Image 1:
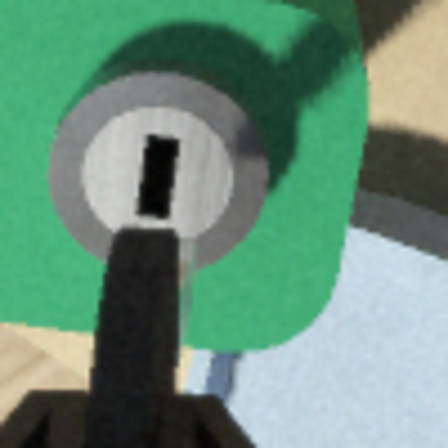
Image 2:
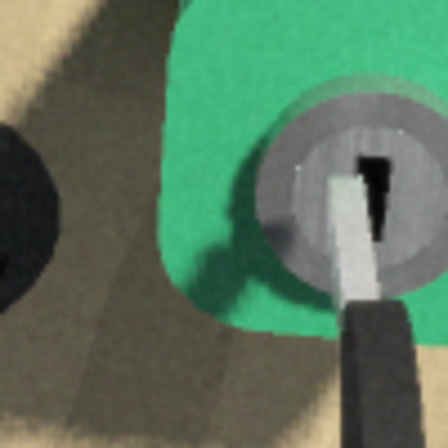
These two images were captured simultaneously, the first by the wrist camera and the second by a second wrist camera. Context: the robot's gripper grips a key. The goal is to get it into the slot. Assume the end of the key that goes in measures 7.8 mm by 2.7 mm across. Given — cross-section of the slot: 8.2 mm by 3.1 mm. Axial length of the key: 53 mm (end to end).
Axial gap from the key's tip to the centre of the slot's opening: 0.84 cm
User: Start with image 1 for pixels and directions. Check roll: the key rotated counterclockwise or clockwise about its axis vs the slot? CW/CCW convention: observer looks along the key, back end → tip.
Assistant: Counterclockwise
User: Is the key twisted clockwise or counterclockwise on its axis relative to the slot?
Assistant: Counterclockwise
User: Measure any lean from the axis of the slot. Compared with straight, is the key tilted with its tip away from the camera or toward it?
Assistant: It's tilted with its tip away from the camera.
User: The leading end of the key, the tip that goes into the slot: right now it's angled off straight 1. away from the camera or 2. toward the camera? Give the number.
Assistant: 1
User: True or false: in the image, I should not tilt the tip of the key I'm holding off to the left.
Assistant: False
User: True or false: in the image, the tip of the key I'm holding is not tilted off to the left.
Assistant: True
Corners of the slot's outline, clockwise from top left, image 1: (146, 133), (180, 138), (168, 220), (135, 215)
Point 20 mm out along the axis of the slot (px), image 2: (376, 304)
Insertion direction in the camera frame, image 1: [0.03, -0.43, 0.90]
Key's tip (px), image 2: (343, 197)
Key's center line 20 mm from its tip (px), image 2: (359, 337)
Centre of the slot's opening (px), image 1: (157, 177)
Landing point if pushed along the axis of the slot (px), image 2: (342, 157)
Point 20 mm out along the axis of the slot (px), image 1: (146, 270)
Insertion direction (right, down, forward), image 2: [-0.06, -0.52, 0.85]
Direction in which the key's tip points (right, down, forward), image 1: [0.08, -0.31, 0.95]
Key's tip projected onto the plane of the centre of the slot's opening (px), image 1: (183, 218)
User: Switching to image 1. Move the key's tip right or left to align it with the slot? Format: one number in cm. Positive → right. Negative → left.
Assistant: -0.27
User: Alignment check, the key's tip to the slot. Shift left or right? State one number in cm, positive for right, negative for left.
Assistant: -0.27
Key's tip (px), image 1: (180, 256)
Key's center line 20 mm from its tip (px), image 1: (160, 333)
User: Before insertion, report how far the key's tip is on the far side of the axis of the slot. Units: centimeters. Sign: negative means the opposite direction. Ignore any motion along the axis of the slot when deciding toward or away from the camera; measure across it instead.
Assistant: 0.38
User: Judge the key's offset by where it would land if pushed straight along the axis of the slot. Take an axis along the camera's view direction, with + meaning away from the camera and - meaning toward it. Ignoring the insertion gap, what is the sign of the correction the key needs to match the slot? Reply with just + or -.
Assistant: -
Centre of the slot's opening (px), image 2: (369, 199)
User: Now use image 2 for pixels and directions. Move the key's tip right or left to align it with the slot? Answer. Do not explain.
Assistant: Right
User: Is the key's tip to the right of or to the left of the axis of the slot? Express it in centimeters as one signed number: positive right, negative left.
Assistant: -0.23
